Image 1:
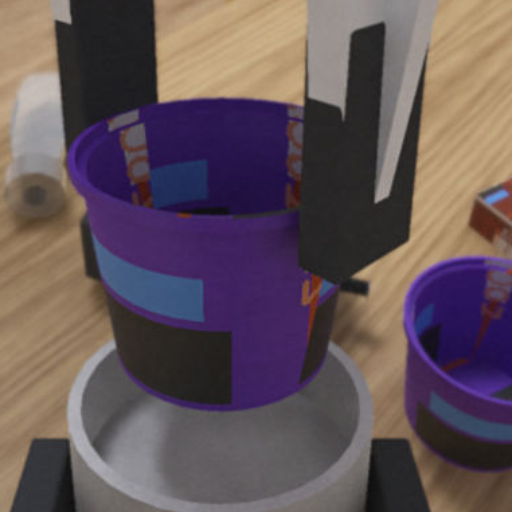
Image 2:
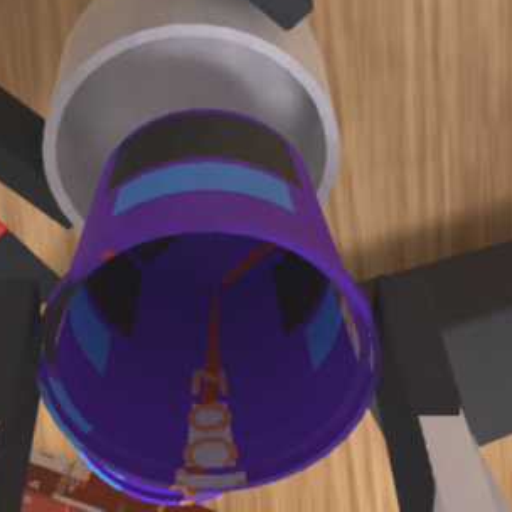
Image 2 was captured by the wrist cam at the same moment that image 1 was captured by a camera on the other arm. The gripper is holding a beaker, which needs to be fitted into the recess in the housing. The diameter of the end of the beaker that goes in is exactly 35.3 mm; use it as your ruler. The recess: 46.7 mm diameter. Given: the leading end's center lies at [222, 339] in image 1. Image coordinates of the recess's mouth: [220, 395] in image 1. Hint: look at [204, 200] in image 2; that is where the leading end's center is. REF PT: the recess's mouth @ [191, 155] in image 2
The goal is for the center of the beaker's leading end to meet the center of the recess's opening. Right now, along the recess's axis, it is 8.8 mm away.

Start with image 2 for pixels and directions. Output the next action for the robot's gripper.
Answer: It's lined up and straight, so push it straight in.
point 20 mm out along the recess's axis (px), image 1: [220, 294]
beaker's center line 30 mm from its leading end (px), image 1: [221, 178]
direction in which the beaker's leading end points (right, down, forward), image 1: [0.01, 0.92, 0.39]
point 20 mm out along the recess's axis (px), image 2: [190, 233]
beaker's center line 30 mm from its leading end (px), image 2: [206, 338]
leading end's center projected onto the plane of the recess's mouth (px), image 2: [204, 168]
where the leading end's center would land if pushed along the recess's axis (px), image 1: [222, 381]
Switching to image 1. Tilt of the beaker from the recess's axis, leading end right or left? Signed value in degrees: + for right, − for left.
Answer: 0.3
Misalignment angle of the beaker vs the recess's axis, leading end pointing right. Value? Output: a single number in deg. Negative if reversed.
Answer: 0.3
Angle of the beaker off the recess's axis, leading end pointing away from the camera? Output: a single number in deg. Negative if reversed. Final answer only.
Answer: 0.3
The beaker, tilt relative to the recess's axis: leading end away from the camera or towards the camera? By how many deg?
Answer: away, 0.3°
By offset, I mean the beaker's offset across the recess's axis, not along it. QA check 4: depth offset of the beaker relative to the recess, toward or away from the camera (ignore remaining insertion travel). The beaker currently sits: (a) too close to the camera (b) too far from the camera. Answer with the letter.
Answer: b
